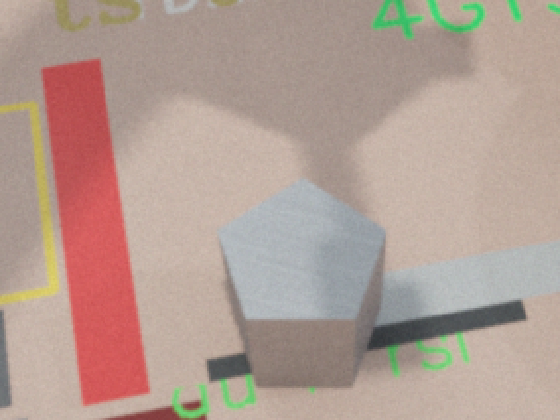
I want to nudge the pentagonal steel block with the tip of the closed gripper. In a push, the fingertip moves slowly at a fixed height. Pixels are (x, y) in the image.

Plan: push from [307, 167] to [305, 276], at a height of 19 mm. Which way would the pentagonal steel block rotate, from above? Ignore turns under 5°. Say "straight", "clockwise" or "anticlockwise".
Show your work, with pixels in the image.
In the image, it goes mostly down.
The center of mass is at [303, 294]. Projected to the push's height, it's at [304, 300].
The push's line passes through the center of mass.
Pushing down, through the center of mass, slides it with almost no turn.
Answer: straight
